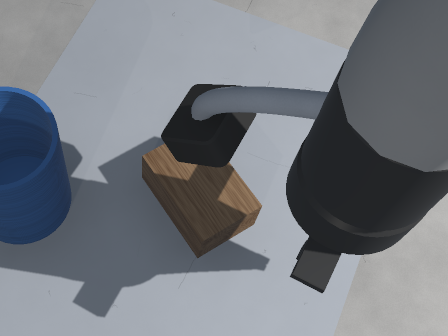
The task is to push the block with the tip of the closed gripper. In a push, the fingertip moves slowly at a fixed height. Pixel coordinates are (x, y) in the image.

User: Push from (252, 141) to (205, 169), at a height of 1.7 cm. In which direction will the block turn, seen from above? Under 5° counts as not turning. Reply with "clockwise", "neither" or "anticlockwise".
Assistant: anticlockwise

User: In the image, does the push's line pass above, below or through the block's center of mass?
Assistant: Above it

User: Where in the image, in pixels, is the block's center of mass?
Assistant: (198, 190)
